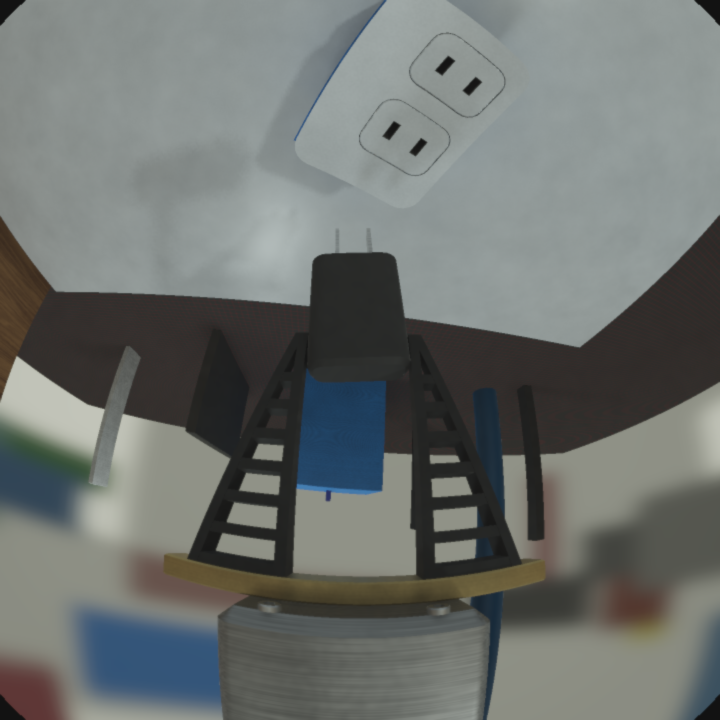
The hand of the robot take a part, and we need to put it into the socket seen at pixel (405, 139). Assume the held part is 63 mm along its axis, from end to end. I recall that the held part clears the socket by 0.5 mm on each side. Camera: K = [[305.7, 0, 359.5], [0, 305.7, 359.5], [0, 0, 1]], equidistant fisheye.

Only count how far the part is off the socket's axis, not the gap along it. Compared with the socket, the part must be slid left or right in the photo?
Right
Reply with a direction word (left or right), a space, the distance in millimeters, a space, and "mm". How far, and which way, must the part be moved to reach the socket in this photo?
right 23 mm
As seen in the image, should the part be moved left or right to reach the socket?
Right
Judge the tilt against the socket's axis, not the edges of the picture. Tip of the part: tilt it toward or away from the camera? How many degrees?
Away, 6°
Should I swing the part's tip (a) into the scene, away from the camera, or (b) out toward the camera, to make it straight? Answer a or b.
a
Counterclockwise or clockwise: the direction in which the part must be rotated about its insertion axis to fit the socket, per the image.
clockwise
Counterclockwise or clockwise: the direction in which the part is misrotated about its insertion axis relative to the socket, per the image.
counterclockwise
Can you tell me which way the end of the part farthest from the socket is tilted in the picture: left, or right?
Right
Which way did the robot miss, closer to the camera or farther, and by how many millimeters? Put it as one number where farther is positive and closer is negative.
+36 mm
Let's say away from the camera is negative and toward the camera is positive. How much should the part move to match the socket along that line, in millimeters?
+36 mm
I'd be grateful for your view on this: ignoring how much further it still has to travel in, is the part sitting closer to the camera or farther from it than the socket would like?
farther
